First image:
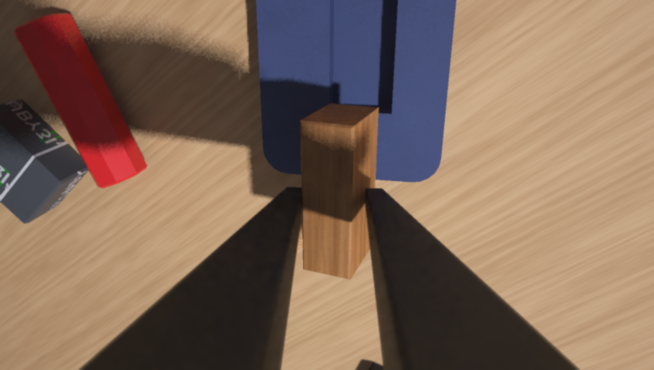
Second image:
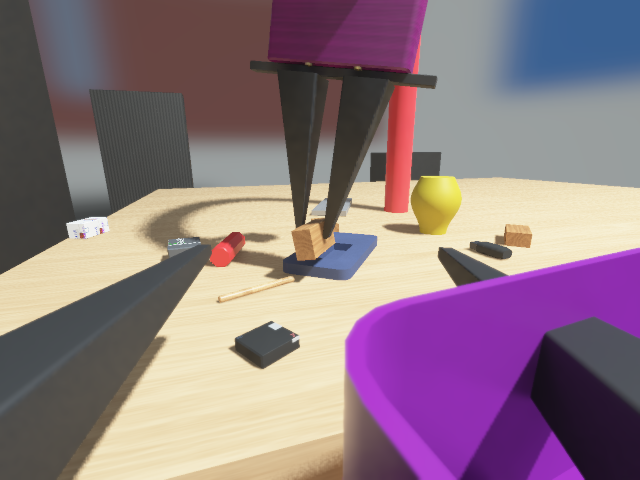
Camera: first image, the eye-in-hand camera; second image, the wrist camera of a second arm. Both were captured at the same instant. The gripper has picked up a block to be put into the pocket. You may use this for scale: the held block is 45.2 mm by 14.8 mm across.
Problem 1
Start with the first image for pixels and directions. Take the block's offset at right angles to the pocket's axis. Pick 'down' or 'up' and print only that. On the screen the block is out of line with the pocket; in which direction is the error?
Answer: down

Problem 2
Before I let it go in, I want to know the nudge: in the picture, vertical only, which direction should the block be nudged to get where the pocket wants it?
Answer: Up

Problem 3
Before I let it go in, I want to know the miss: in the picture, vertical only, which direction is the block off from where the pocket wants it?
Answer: Down

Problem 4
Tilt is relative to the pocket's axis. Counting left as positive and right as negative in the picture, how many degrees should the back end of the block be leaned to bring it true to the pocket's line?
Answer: -11°

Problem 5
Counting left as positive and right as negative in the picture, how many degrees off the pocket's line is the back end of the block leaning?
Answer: 11°

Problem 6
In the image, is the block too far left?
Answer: Yes

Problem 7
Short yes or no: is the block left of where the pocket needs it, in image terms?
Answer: Yes
